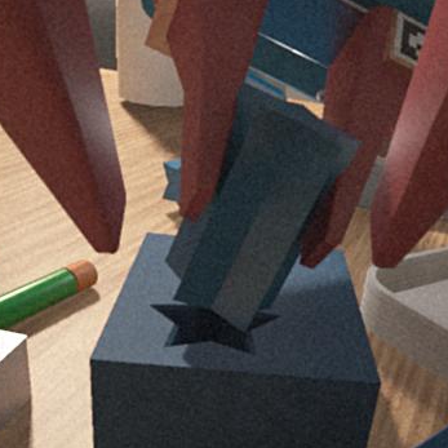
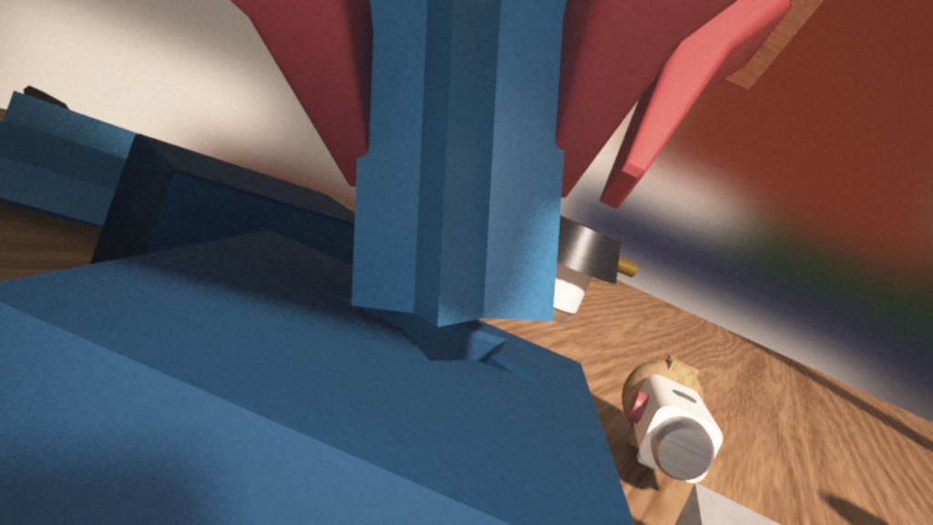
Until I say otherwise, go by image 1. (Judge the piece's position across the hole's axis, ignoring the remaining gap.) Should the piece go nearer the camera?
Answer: Yes

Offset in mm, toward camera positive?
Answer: -4 mm

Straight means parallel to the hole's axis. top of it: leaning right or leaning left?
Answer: right

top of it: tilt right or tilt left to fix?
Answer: left

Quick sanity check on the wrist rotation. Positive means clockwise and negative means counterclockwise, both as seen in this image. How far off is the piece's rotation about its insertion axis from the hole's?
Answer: 3.6°

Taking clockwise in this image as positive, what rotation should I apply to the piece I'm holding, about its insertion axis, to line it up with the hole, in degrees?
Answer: -3.6°

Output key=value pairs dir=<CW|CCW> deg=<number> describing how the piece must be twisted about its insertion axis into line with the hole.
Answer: dir=CCW deg=3.6
